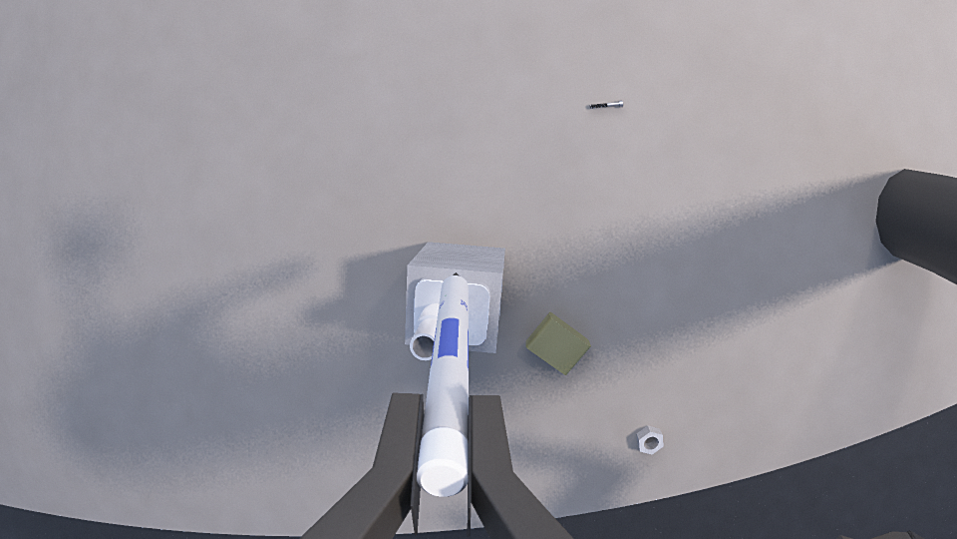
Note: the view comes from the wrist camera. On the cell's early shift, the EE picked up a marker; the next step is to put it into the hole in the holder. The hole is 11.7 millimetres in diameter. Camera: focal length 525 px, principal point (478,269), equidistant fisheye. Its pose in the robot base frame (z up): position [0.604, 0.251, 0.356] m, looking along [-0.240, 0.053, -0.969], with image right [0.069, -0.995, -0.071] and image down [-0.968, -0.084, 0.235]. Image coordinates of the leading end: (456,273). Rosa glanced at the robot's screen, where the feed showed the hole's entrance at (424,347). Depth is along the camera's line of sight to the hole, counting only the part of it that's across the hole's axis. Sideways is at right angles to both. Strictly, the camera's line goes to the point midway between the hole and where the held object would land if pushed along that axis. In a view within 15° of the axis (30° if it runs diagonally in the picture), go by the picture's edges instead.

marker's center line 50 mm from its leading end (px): (452,320)
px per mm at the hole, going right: 2.0
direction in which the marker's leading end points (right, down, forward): [-0.02, -0.32, 0.95]
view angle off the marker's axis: 19 deg
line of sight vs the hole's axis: 24 deg
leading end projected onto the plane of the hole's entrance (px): (458,267)
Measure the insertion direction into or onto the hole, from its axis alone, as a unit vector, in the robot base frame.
[0.00, 0.00, -1.00]
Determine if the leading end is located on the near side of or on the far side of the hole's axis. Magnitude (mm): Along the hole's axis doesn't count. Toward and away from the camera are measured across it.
near side, 44.0 mm
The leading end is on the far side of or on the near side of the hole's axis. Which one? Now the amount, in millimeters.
near side, 44.0 mm
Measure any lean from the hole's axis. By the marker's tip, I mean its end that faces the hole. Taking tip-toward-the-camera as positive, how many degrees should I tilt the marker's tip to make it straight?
-3 degrees
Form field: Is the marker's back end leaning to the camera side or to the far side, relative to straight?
The back end leans 3° to the far side.
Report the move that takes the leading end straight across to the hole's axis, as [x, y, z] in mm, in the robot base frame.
[-41.5, 14.8, 0.0]
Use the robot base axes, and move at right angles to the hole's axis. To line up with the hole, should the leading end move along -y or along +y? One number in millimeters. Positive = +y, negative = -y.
14.8
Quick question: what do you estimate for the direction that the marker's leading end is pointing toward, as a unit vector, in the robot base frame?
[0.09, 0.09, -0.99]
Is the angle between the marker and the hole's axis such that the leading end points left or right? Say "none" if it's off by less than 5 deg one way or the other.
left
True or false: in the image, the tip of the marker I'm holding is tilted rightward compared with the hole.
False
